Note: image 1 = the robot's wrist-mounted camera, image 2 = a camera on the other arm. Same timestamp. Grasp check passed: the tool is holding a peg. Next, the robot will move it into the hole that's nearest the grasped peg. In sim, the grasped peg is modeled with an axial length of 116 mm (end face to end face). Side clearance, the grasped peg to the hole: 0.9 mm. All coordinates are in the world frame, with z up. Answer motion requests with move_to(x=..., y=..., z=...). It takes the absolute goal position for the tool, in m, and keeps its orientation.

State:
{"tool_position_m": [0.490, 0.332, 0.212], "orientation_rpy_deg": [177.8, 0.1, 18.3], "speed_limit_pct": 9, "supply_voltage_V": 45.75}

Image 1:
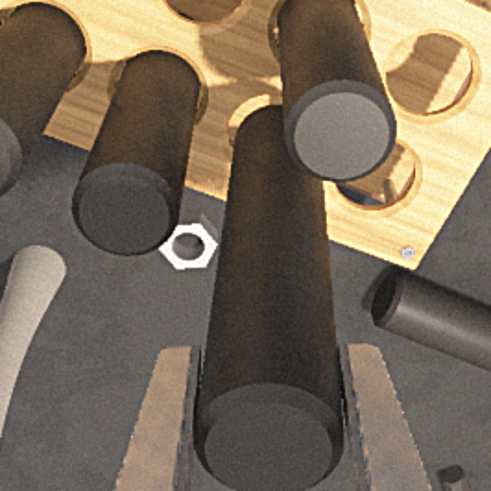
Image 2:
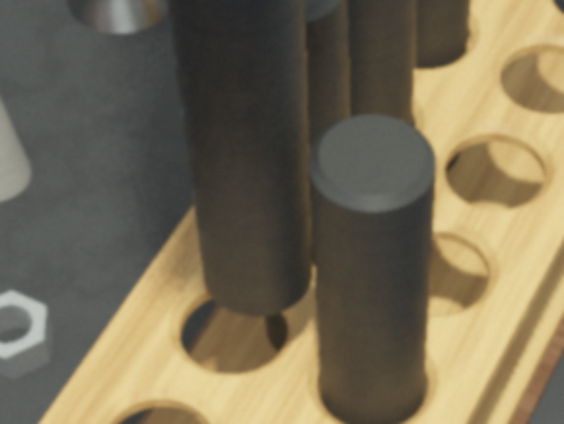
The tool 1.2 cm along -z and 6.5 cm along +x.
move_to(x=0.555, y=0.332, z=0.200)
